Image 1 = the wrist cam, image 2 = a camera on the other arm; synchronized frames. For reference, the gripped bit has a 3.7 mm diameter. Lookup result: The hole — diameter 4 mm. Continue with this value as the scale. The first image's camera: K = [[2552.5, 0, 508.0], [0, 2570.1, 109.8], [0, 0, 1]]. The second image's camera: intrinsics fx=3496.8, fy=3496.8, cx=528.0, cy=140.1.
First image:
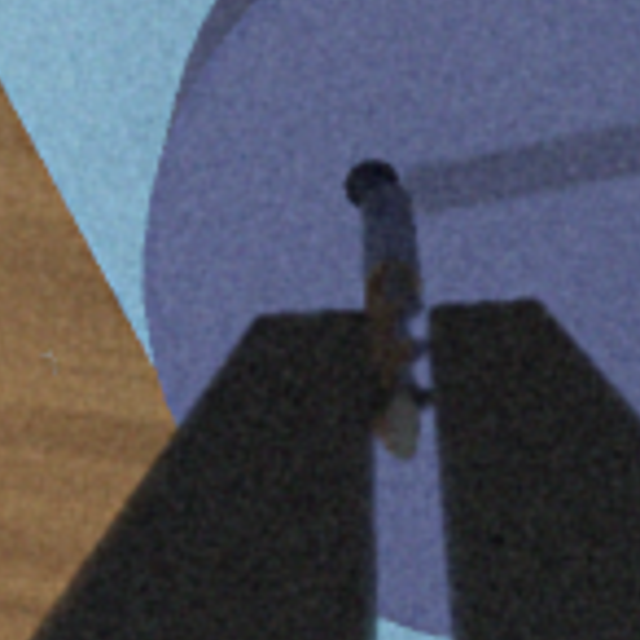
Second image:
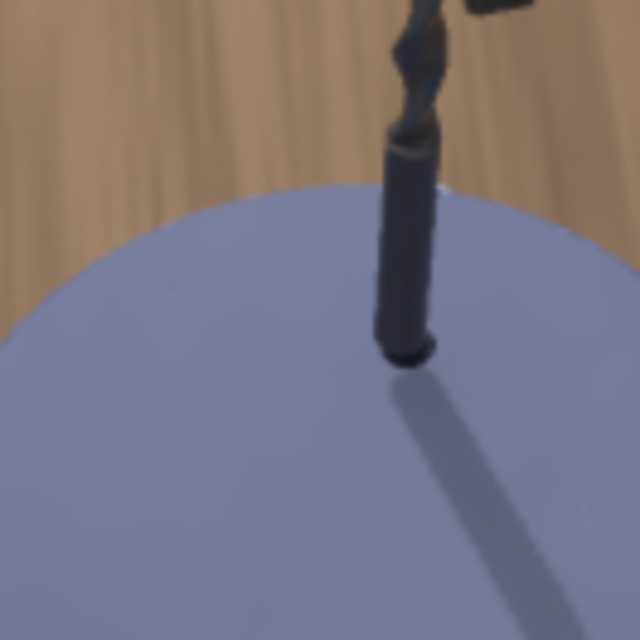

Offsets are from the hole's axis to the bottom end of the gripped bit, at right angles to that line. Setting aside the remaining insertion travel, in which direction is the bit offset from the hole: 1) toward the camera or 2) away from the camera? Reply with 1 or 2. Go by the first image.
2
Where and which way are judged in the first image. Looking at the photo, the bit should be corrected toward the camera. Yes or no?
Yes
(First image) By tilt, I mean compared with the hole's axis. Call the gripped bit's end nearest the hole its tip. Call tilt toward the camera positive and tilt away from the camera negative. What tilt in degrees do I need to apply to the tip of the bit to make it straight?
+4.7°
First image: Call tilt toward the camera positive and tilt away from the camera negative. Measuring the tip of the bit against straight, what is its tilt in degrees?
-4.7°
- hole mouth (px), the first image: (372, 186)
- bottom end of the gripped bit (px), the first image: (386, 206)
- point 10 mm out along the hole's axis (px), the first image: (373, 230)
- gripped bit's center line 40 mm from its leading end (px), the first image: (399, 371)
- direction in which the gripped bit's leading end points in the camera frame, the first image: [-0.06, -0.19, 0.98]
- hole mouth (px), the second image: (407, 345)
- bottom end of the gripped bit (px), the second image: (399, 336)
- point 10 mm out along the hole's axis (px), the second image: (402, 261)
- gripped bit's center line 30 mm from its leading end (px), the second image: (419, 57)
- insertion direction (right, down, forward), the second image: [0.01, 0.62, 0.79]
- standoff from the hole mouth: 2.7 mm
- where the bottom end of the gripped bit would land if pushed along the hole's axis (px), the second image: (401, 358)
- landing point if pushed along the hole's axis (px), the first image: (386, 195)
